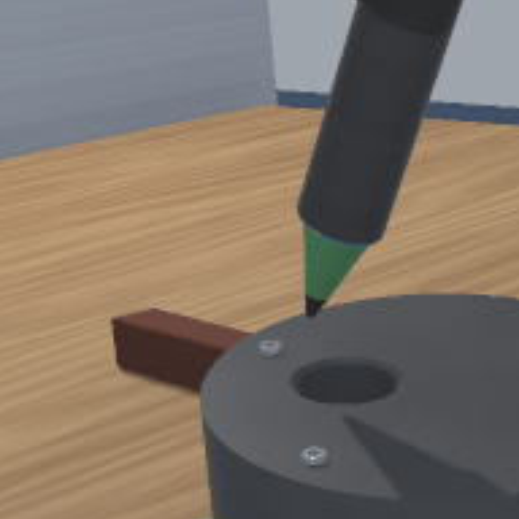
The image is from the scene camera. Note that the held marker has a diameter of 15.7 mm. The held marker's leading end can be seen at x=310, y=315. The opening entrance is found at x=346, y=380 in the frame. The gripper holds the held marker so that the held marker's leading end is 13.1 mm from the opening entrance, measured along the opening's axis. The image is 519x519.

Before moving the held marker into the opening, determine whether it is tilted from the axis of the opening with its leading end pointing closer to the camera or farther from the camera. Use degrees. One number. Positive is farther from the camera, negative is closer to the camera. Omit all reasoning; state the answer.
+13
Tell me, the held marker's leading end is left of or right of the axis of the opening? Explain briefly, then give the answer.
Leading end at x=310, y=315, opening at x=346, y=380
Gap along the axis ≈ 13.1 mm
Pushed straight in, it lands at x=314, y=381
Its miss has a component of 32.1 px left
Scale that way ≈ 5.45 px/mm
Offset = 32.1 / 5.45 = 5.9 mm
Answer: left
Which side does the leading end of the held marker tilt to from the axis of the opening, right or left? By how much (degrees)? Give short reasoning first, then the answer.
Leading end at x=310, y=315
50 mm back along its center line: x=387, y=72
If it were straight, that would be at x=291, y=33
The difference has a component of 92.6 px right
At about 6.13 px/mm, that's 92.6 / 6.13 = 15.1 mm
Its tail end leans asin(15.1 / 50) = 18° that way, so its leading end points left
Answer: 18° left
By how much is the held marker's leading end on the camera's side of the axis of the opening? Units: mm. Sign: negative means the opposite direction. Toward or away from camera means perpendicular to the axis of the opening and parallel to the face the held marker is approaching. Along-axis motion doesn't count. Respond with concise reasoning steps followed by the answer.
Leading end at x=310, y=315, opening at x=346, y=380
Gap along the axis ≈ 13.1 mm
Pushed straight in, it lands at x=314, y=381
Its miss has a component of 0.5 px closer to the camera
Scale that way ≈ 2.3 px/mm
Offset = 0.5 / 2.3 = 0.2 mm
Answer: +0.2
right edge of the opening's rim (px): x=397, y=377
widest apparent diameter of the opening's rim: 102 px
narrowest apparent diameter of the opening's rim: 43 px
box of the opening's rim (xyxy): [295, 359, 397, 401]
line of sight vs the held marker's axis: 56°
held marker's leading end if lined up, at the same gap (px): x=343, y=313
